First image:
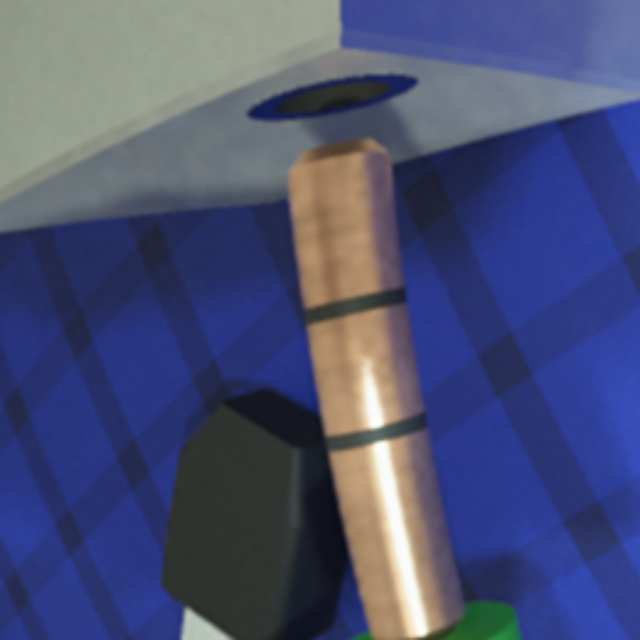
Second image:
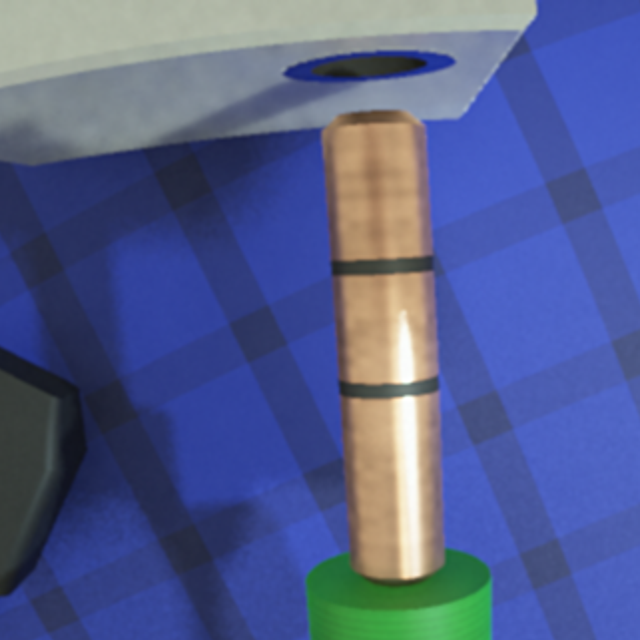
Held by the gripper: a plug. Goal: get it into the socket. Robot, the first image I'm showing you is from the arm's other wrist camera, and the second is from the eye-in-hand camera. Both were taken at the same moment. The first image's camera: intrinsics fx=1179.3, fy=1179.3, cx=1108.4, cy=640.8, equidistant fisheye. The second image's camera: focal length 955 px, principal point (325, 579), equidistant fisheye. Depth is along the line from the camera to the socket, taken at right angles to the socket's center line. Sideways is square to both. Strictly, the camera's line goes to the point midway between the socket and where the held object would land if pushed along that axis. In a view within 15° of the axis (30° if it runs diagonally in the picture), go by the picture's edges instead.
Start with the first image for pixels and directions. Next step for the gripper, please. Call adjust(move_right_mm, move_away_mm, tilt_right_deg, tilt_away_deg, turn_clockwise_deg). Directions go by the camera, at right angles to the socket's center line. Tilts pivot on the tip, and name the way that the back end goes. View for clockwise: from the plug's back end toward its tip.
adjust(0.0, -0.1, 0, -1, 0)
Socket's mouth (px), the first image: (332, 97)
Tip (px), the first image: (336, 147)
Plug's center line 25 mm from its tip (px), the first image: (403, 558)
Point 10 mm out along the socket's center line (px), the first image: (350, 262)
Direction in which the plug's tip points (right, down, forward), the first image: [-0.07, -0.93, -0.36]
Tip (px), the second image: (372, 114)
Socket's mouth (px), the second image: (369, 66)
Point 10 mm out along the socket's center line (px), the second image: (382, 223)
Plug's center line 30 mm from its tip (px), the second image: (397, 574)
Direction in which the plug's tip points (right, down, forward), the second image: [-0.07, -0.93, -0.36]
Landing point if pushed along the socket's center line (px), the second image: (368, 66)
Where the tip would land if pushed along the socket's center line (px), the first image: (332, 97)

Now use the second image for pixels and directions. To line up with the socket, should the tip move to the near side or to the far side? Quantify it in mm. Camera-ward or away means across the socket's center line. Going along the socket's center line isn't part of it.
0.0 mm
